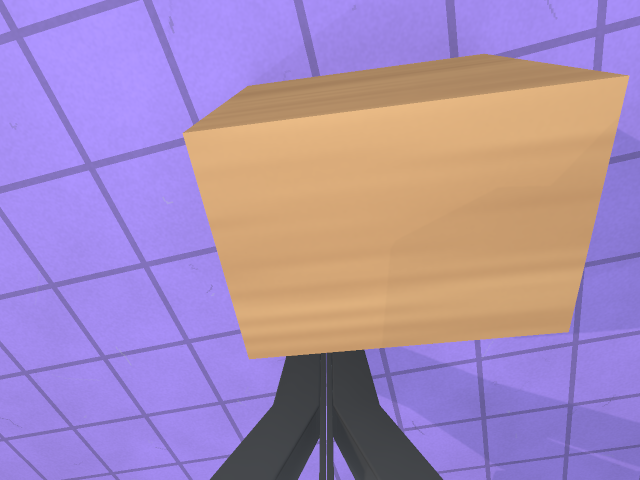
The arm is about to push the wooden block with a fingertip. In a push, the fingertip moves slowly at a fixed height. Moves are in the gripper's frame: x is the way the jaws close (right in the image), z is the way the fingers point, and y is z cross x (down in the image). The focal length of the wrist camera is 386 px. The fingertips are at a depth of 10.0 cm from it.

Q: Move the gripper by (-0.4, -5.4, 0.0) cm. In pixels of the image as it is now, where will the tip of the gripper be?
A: (306, 161)

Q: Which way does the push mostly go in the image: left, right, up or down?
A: up

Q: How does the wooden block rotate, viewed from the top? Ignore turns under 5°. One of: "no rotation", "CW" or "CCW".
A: CW
